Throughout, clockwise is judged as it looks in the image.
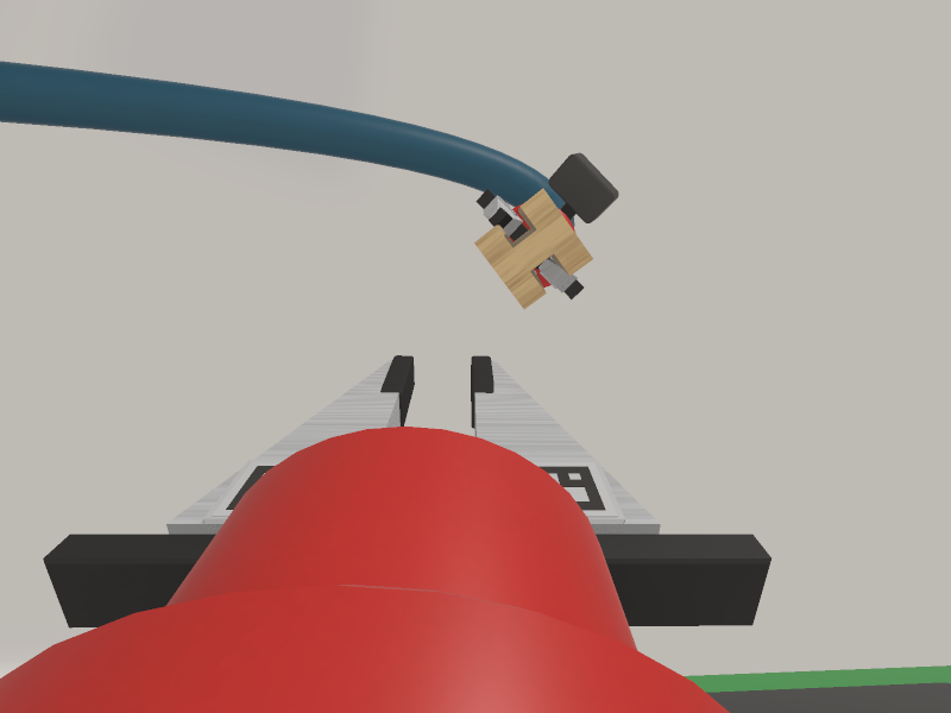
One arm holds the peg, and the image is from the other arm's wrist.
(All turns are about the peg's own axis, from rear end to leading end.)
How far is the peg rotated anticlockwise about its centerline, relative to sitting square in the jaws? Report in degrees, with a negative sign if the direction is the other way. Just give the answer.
-8.0
